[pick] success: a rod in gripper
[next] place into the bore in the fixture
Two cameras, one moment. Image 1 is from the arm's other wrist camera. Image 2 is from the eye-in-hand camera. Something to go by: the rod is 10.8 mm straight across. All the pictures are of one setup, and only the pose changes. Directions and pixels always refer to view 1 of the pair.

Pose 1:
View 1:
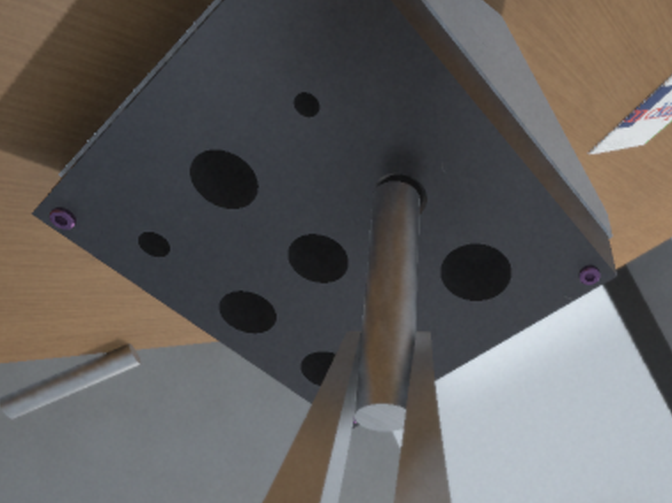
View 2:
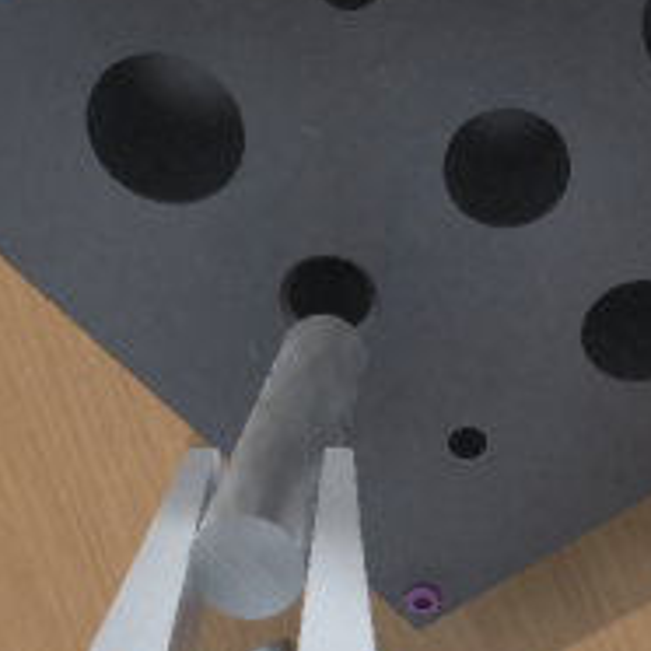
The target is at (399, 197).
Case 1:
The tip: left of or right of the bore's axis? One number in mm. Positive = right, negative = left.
-0.7

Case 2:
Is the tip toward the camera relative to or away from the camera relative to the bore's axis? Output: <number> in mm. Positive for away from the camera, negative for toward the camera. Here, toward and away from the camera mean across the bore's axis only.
-3.9
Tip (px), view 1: (396, 199)

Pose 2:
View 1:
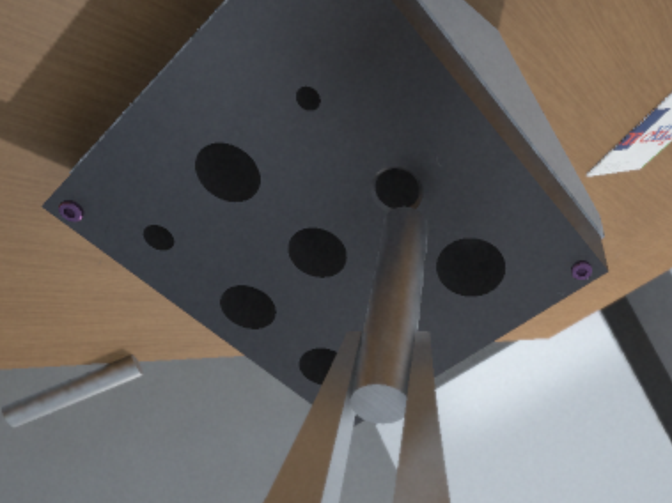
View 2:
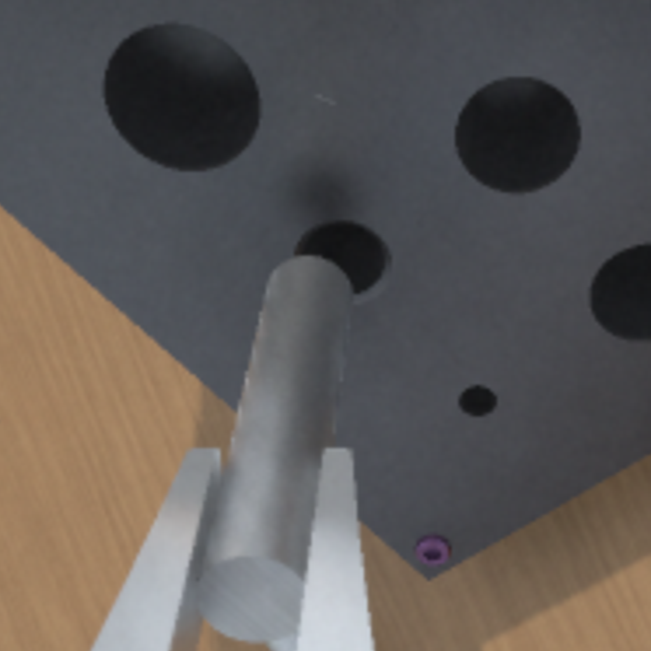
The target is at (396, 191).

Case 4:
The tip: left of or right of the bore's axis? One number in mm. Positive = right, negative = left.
+3.8

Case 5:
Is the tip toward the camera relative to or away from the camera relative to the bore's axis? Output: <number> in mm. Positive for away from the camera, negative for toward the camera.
+2.0
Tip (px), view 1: (406, 226)

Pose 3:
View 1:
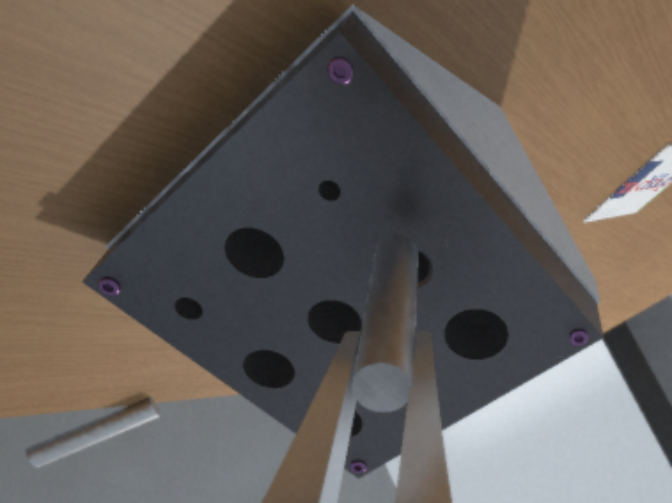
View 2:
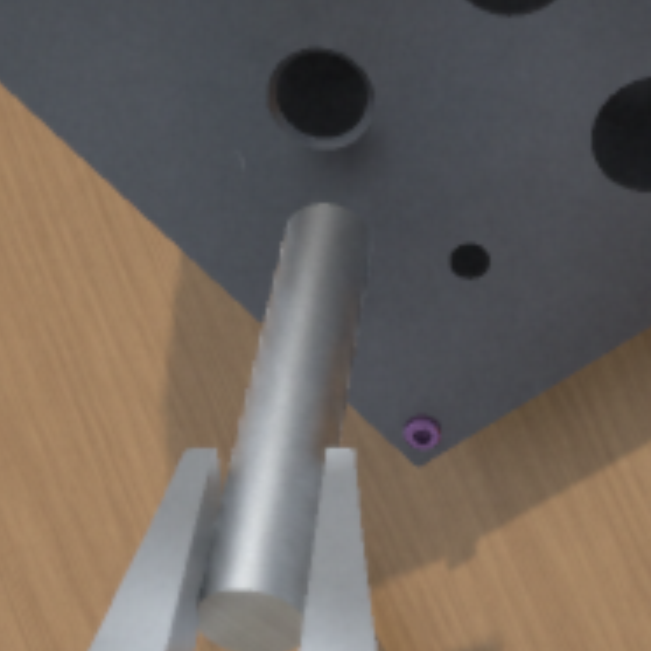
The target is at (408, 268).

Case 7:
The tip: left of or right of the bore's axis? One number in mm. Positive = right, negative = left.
-3.7

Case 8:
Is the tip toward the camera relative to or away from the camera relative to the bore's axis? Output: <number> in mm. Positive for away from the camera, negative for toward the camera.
-11.5
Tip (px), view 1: (396, 254)

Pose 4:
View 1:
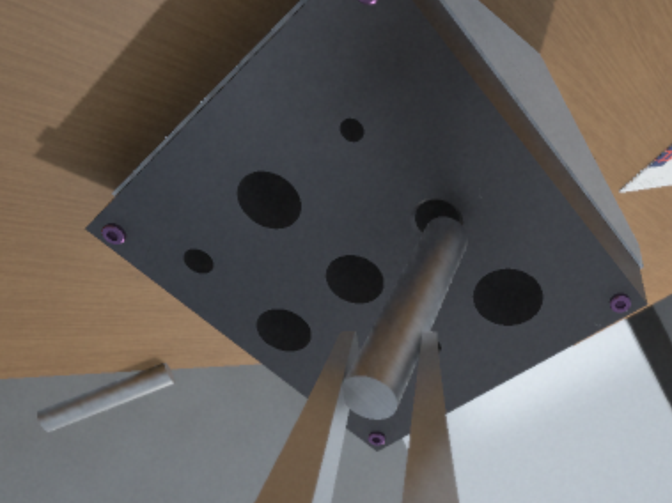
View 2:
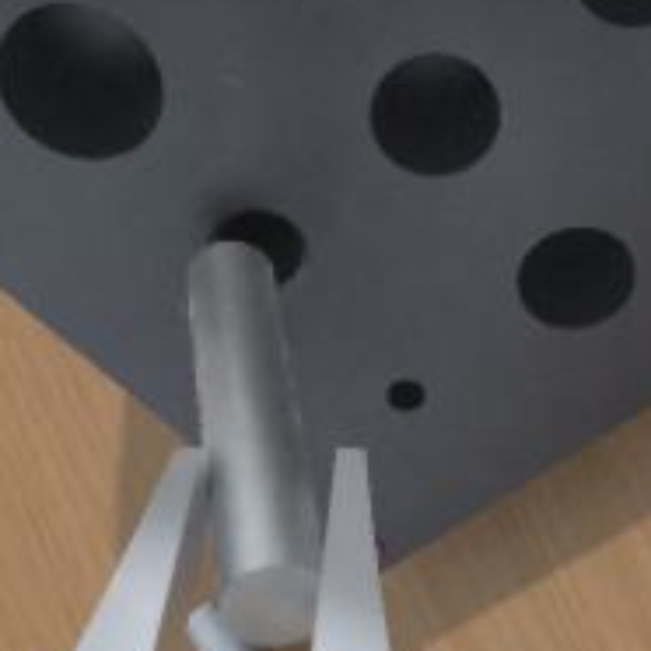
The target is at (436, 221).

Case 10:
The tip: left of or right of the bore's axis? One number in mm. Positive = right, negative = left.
+3.0
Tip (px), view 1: (446, 236)
